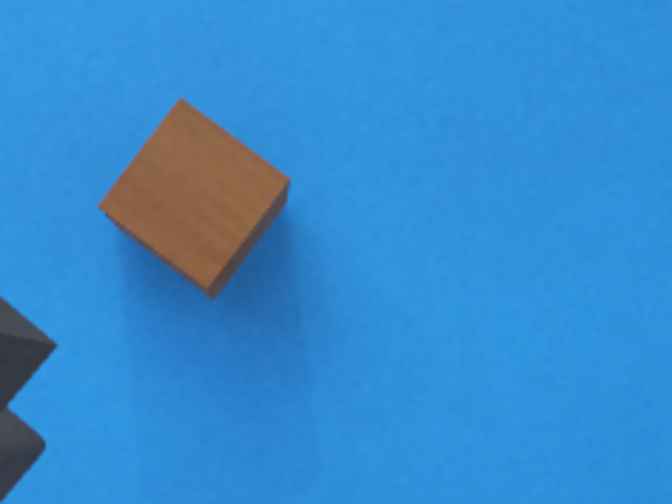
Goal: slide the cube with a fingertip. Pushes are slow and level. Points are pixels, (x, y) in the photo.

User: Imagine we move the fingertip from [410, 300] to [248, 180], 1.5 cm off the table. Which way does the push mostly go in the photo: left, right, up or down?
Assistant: left

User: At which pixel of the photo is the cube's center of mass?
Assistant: [198, 204]

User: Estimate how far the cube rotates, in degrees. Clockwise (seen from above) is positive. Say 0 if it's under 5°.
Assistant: -17
